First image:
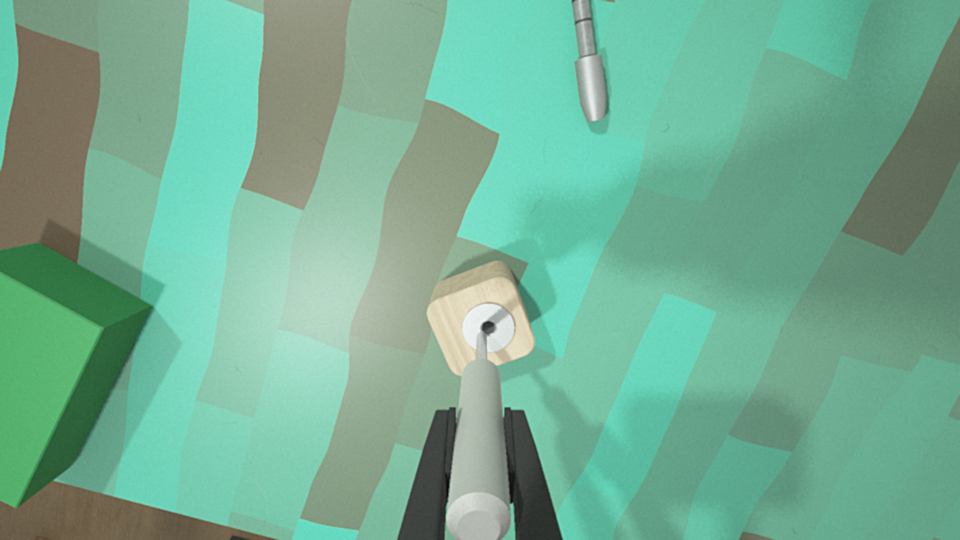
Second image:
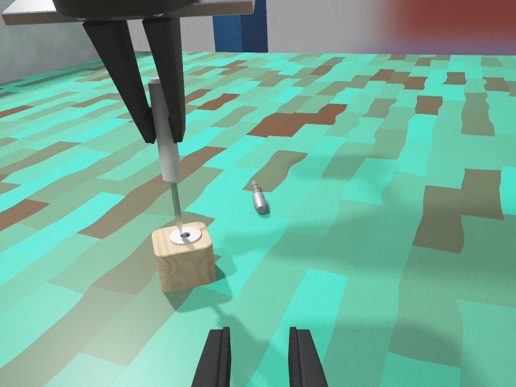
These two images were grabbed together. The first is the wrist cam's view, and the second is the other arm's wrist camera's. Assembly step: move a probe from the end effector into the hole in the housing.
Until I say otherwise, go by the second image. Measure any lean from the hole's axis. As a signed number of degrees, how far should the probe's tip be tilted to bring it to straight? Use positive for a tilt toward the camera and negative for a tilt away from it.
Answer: -1.7°
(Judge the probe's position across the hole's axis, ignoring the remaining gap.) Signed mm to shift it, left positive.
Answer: -2.7 mm
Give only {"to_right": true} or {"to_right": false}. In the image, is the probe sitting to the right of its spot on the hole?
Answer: {"to_right": false}
